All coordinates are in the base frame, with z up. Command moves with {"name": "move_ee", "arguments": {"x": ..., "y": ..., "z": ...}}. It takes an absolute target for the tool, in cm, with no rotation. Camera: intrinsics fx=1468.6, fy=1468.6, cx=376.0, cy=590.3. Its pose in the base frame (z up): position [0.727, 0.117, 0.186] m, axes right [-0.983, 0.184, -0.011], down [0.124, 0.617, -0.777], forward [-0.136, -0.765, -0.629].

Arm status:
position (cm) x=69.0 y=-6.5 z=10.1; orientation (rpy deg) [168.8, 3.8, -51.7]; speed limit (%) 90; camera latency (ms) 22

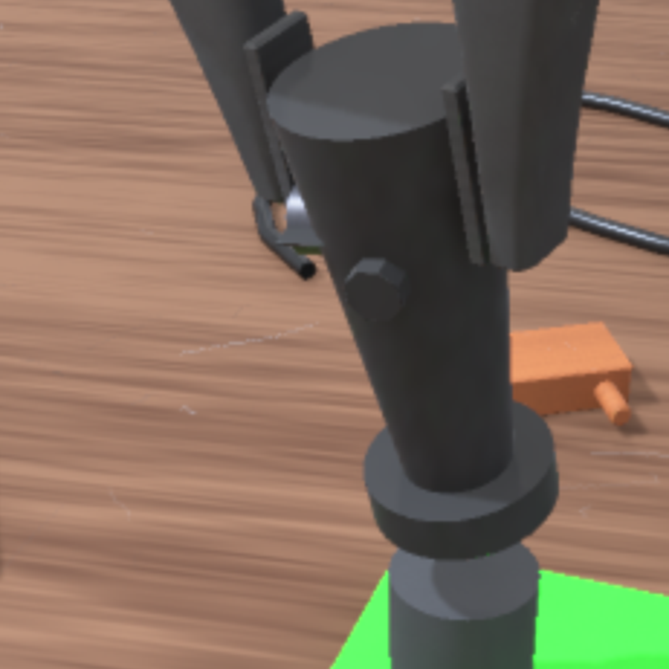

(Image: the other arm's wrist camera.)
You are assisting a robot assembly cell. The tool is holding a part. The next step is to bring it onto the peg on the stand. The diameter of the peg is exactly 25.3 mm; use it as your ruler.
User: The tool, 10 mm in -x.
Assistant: {"name": "move_ee", "arguments": {"x": 68.0, "y": -6.5, "z": 10.1}}
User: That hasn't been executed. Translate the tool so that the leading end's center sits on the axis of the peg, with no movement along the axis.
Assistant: {"name": "move_ee", "arguments": {"x": 69.0, "y": -6.5, "z": 10.1}}
